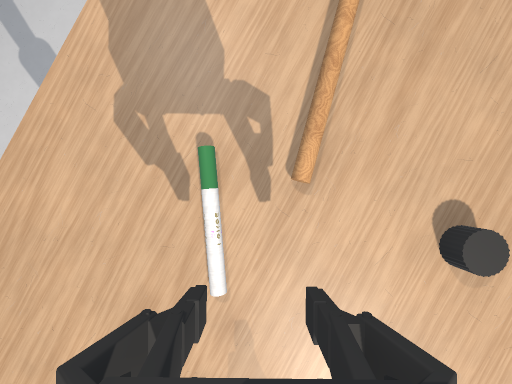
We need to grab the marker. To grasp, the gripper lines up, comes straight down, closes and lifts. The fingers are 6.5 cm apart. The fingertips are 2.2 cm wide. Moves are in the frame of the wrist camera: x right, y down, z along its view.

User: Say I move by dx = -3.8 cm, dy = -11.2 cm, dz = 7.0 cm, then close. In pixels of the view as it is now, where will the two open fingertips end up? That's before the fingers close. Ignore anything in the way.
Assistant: (183, 152) and (250, 152)

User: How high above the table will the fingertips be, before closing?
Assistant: 0.6 cm

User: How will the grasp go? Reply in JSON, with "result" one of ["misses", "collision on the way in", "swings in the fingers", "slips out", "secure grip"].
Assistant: {"result": "secure grip"}
